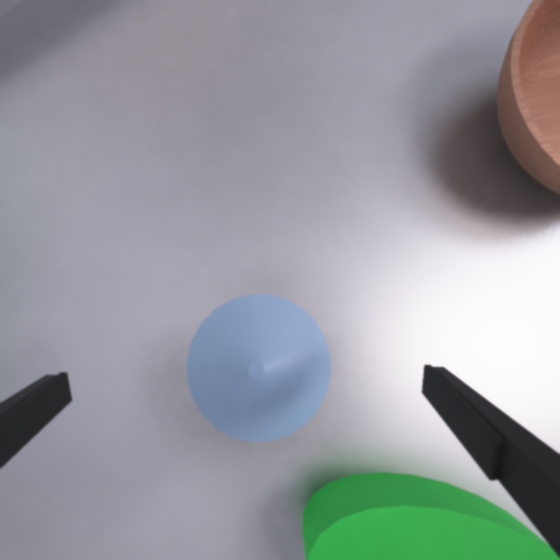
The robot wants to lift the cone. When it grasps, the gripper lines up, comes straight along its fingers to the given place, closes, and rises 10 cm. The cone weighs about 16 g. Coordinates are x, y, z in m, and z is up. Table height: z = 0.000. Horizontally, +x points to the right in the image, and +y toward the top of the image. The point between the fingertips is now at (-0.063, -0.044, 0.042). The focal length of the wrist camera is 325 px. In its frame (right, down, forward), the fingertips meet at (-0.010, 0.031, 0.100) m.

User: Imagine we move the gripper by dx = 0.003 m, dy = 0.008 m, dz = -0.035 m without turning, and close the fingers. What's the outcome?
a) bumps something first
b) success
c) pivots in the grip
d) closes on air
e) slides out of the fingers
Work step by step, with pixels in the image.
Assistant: Open fingertips: (133, 350) and (391, 344)
Their height above the table: 0.007 m
Way in: clear.
The fingers overlap it by 0.012 m from their tips.
They meet a corner or a slope.
That's too steep for friction to hold.
Answer: e

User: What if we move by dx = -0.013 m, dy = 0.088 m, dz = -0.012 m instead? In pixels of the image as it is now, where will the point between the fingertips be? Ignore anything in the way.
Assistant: (220, 137)
